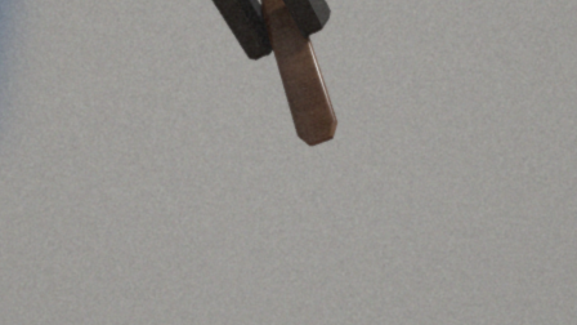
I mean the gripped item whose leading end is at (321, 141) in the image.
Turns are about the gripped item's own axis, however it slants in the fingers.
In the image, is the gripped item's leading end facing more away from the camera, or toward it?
Toward
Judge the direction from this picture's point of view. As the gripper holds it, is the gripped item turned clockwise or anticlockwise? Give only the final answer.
Clockwise
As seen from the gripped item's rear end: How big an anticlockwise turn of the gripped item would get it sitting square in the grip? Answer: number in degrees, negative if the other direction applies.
-16.5
